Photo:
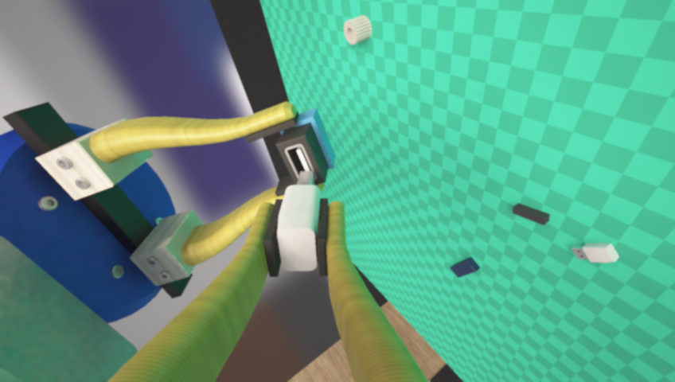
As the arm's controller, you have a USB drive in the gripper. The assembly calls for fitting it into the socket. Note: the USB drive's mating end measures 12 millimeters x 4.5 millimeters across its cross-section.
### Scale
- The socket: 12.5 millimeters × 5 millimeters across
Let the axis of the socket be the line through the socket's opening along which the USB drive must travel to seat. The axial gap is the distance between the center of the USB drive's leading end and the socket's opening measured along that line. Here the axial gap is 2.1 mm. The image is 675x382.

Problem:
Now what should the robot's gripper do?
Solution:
Tilt the USB drive's tail end 3 degrees to the left, pivoting on its leading end. Twist it 19 degrees anticlockwise, as seen from its tail end. Move the USB drive 4 mm to the left and 6 mm toward the viewer. Then push it straight in.
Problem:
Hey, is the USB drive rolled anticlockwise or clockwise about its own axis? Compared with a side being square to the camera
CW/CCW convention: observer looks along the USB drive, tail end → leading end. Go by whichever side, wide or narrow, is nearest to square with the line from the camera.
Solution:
Anticlockwise
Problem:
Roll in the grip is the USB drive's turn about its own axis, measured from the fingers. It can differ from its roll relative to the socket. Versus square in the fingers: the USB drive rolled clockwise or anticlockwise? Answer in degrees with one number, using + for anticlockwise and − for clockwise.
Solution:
0
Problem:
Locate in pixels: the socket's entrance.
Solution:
(301, 164)
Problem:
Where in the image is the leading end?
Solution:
(307, 186)
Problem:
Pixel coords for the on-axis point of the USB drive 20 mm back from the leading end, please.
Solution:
(302, 223)
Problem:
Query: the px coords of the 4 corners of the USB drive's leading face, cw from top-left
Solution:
(299, 171), (313, 170), (315, 201), (302, 201)
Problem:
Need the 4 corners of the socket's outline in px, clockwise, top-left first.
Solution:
(286, 150), (300, 145), (315, 178), (301, 182)
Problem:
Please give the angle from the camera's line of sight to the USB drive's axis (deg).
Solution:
31 degrees
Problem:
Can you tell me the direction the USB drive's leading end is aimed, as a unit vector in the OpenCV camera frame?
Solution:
[0.00, -0.52, 0.86]
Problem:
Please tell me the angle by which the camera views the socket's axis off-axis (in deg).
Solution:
28 degrees
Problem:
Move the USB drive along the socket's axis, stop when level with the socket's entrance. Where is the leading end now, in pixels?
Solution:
(308, 183)
